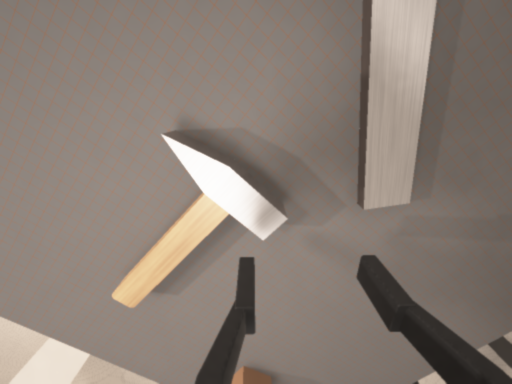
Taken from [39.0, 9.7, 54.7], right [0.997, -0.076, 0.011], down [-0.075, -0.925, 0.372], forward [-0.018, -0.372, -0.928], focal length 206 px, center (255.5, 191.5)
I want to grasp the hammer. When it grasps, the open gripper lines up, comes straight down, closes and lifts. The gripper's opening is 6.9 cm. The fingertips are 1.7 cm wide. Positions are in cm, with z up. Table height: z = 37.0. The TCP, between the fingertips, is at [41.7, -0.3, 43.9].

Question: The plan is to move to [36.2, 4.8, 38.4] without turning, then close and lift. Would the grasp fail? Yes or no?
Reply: No

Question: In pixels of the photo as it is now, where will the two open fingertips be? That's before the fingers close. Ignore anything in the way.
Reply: [183, 176] and [266, 175]
